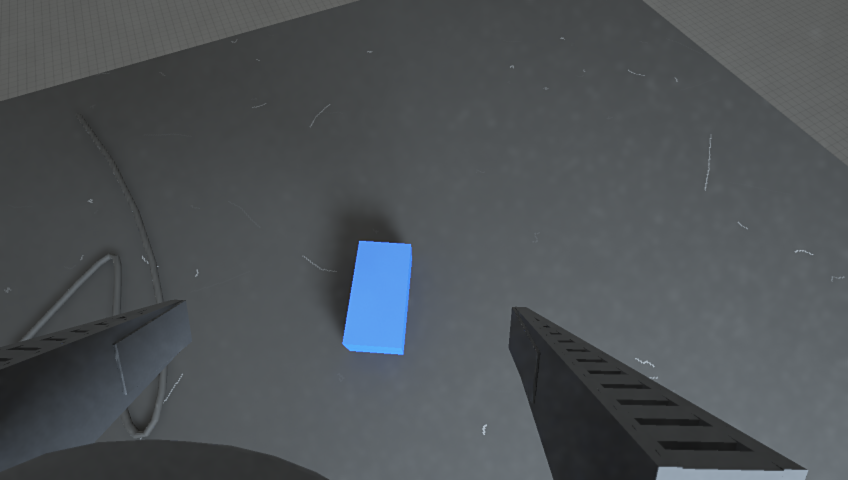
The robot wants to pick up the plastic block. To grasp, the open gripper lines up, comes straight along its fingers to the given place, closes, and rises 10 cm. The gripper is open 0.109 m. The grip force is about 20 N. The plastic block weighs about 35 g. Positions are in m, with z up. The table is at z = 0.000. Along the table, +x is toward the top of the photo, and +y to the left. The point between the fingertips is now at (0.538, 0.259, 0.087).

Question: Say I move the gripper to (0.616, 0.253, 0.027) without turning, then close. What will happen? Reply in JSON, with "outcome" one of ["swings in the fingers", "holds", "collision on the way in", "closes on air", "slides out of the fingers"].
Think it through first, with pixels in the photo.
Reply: Open fingertips: (297, 213) and (483, 216)
Their height above the table: 0.027 m
Way in: clear.
Between the pads: nothing. They close 0.007 m to the side of it.
Answer: {"outcome": "closes on air"}
